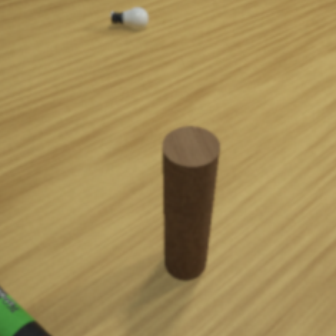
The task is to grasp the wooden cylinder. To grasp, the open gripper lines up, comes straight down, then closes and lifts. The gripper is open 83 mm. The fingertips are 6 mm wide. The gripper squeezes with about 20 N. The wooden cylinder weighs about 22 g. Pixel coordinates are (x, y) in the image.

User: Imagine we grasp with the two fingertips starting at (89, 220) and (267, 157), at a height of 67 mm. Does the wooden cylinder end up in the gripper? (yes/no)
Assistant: yes
